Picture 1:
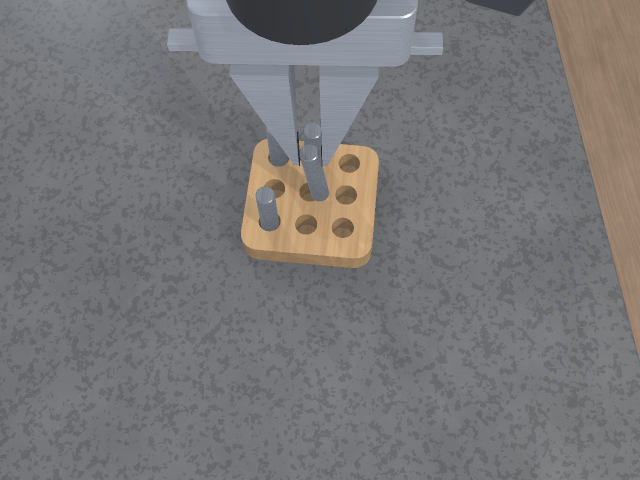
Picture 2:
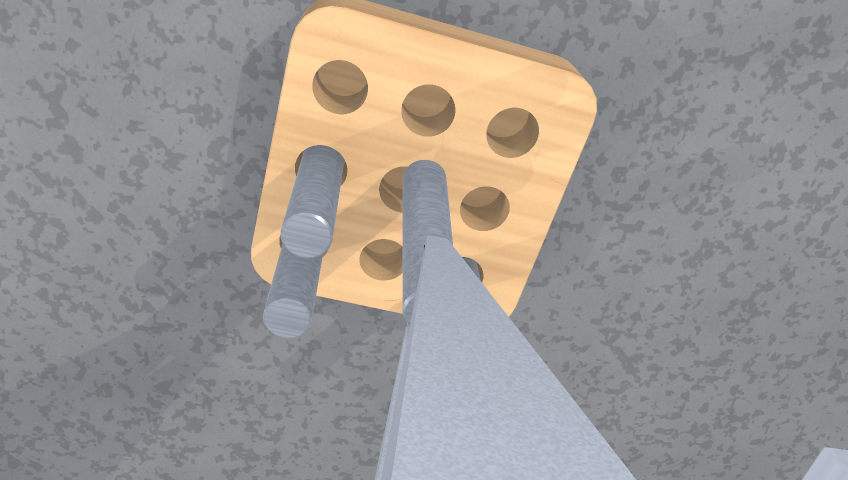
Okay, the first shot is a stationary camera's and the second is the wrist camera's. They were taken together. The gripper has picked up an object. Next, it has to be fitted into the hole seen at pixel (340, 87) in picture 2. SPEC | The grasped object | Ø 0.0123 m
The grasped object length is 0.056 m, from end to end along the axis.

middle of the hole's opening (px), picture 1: (349, 163)
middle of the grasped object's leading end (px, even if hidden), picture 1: (320, 193)
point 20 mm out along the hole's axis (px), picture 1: (349, 148)
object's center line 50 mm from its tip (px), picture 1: (310, 157)
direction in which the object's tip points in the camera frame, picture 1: [0.13, 0.39, 0.91]
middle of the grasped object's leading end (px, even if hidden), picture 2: (424, 177)
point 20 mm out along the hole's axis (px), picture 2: (335, 111)
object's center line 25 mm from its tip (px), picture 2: (426, 228)
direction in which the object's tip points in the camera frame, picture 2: [-0.02, -0.58, 0.81]
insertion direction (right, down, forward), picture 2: [-0.04, -0.49, 0.87]
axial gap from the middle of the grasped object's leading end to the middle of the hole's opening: 5.6 mm
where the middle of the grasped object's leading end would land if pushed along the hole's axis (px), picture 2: (423, 169)
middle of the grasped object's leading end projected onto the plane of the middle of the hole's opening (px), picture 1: (320, 197)
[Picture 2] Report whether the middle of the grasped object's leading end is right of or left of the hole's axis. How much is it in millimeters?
right, 23.7 mm
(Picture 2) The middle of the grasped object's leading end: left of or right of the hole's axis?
right
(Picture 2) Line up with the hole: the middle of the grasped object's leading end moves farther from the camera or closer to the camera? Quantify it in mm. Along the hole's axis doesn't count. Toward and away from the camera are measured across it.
closer, 23.2 mm
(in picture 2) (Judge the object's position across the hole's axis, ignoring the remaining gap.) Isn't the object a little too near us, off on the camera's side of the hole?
No
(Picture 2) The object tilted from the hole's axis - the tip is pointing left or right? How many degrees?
right, 1°
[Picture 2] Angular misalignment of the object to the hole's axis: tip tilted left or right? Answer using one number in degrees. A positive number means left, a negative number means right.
-1
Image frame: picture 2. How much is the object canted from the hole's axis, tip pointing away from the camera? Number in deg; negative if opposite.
-6
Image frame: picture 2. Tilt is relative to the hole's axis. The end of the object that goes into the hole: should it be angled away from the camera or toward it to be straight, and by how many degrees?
Away from the camera, 6°
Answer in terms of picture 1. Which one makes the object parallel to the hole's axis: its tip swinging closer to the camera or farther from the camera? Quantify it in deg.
0°
